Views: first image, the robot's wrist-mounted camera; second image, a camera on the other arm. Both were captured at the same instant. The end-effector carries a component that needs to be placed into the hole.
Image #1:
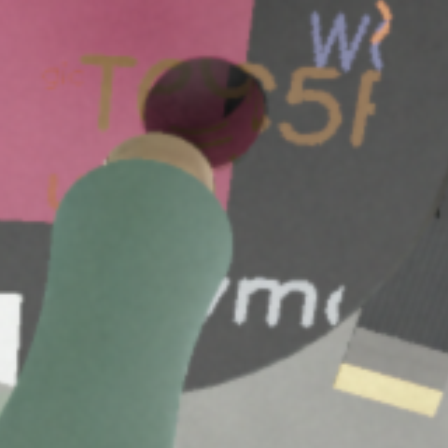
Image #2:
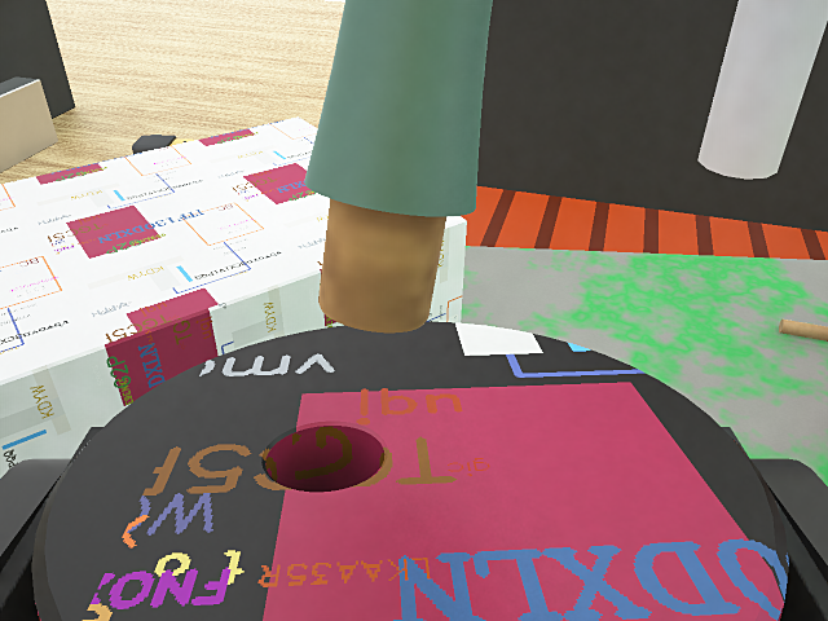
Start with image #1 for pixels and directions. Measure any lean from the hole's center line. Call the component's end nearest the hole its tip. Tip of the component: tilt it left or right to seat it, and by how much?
Left by 9°
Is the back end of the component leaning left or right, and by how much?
Left, 9°
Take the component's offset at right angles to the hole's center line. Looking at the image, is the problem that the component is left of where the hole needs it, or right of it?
It's left of it.
